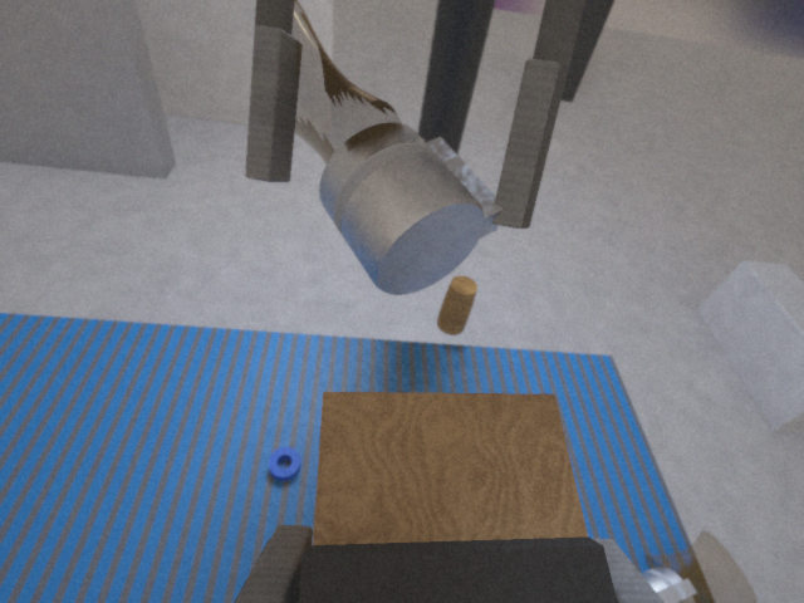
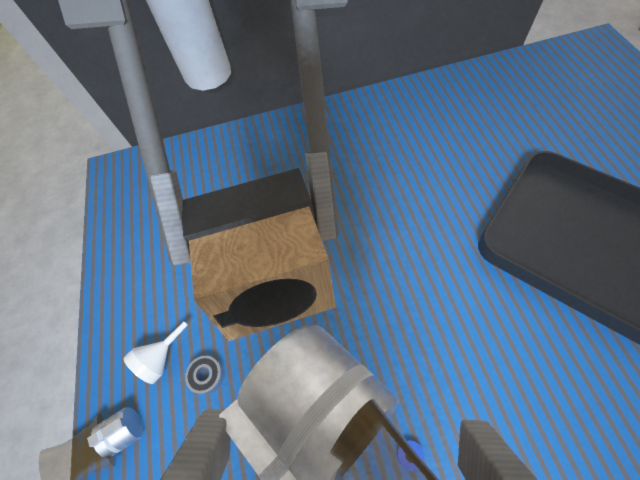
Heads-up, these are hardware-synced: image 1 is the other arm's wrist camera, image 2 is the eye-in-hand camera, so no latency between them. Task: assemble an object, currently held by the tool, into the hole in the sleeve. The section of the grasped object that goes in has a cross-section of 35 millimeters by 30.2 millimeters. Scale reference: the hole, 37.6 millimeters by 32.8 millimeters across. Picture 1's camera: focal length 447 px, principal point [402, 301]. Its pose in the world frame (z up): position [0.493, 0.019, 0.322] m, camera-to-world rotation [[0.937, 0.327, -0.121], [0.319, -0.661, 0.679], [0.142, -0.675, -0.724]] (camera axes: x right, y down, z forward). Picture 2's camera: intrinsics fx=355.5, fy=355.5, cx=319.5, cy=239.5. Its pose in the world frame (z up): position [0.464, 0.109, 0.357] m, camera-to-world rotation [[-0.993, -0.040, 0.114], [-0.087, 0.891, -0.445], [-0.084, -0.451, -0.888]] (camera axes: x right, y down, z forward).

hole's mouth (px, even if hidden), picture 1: [426, 422]
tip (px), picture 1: [432, 253]
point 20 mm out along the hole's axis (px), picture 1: [421, 345]
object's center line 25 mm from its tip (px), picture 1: [379, 183]
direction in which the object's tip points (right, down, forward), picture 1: [0.50, 0.75, -0.44]
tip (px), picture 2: [281, 366]
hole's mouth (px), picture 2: [273, 304]
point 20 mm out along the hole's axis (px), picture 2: [285, 354]
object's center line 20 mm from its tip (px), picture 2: [334, 423]
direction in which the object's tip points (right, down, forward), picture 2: [-0.70, -0.54, 0.47]
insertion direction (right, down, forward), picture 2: [-0.28, -0.75, 0.59]
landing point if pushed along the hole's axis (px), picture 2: [260, 272]
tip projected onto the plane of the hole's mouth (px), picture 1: [444, 382]
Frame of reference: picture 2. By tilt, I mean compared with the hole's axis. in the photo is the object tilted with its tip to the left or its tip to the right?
left
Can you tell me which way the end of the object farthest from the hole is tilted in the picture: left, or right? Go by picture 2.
Right
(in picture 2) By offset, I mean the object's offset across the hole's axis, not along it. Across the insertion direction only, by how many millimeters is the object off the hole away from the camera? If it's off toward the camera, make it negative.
-23.2 mm
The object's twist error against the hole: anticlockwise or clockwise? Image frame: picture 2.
The twist error is clockwise.
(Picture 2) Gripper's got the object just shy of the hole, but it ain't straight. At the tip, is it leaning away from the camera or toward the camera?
Away
